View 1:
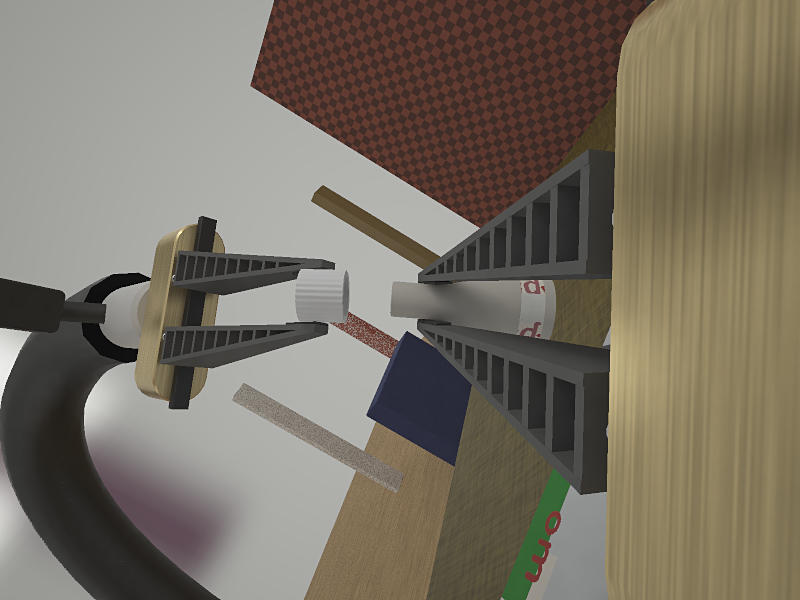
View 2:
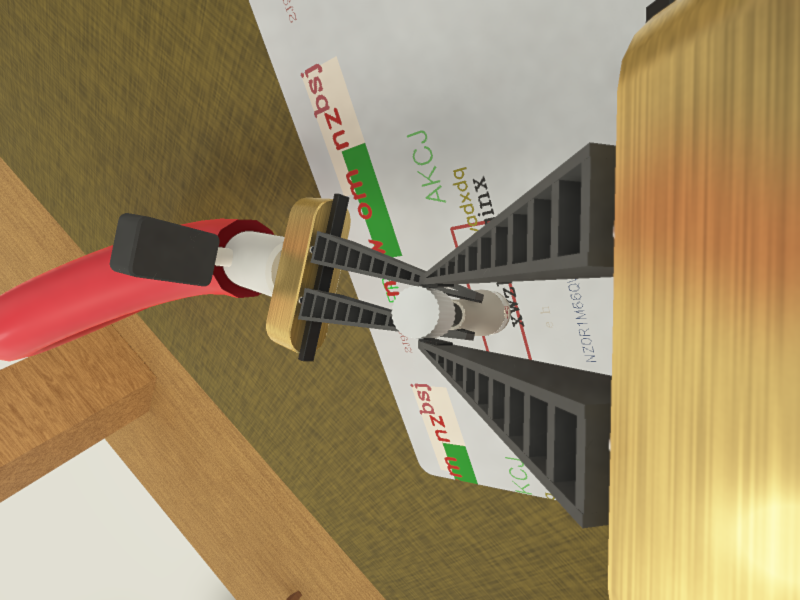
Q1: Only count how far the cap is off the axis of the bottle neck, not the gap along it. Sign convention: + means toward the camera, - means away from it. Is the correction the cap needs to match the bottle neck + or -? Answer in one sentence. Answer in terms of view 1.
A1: The correction is -.

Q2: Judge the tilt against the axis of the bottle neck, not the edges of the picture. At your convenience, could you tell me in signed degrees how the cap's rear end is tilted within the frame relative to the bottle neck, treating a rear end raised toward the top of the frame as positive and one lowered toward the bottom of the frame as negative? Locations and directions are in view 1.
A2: -3°

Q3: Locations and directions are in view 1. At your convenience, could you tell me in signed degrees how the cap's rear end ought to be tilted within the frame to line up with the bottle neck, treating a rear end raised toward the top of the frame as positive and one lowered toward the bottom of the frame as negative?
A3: +3°
